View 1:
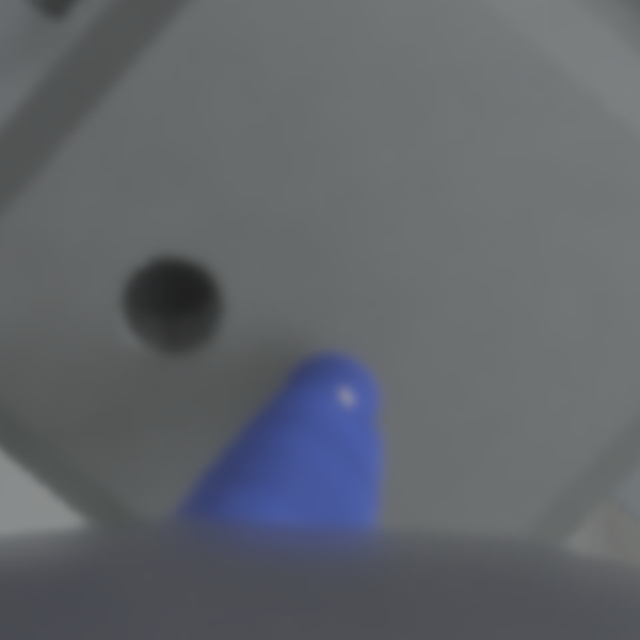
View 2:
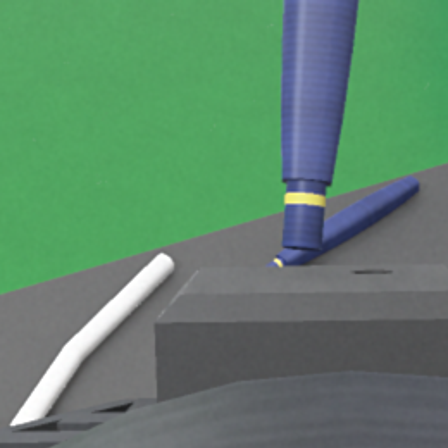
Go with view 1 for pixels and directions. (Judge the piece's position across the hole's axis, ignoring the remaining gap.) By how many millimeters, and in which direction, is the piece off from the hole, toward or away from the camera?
3.1 mm away from the camera
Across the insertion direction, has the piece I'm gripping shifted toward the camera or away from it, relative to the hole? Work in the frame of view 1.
It has shifted away from the camera.
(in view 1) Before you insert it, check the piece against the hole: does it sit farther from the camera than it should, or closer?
Farther
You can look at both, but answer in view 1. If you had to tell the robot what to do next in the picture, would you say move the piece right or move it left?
I'd say move it left.
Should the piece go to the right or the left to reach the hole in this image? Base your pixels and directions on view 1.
The left
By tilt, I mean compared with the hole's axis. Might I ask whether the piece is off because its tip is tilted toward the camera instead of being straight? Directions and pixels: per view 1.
Yes
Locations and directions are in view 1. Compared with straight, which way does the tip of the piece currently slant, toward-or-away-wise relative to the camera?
Toward the camera
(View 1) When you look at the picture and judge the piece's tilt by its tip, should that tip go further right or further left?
The tip should go further left.
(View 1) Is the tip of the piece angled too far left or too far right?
Too far right
